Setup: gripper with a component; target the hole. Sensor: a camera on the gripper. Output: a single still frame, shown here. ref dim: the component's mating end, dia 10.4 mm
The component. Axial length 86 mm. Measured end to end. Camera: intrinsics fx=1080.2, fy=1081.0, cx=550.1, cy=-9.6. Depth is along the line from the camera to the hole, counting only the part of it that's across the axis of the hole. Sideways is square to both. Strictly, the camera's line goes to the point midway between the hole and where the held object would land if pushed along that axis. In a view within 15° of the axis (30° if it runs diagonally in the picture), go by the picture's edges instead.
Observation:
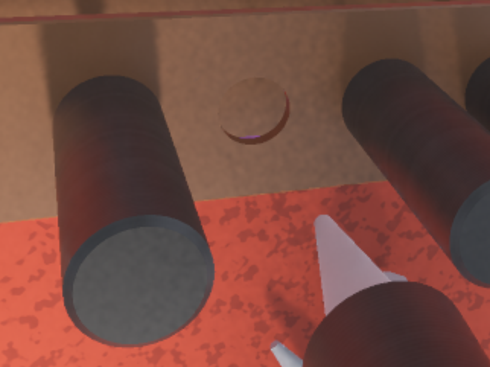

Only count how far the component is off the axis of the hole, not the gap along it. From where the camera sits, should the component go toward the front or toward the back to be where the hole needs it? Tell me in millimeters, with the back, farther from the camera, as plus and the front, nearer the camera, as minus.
+5 mm
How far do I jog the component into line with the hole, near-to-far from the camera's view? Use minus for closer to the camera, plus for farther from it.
+5 mm
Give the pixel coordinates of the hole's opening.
(254, 111)
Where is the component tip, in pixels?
(322, 222)
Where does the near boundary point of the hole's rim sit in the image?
(237, 82)
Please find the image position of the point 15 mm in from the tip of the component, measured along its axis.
(350, 281)
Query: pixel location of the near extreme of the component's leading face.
(319, 215)
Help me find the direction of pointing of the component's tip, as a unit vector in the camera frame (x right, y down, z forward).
[-0.39, -0.24, 0.89]
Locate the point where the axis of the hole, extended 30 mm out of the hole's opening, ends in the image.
(292, 177)
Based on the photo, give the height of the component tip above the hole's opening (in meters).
0.056 m
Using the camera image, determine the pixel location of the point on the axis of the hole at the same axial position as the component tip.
(337, 254)
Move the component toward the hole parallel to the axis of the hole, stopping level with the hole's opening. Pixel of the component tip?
(243, 86)
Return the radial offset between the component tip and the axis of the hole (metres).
0.005 m
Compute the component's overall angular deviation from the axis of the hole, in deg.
2.4°
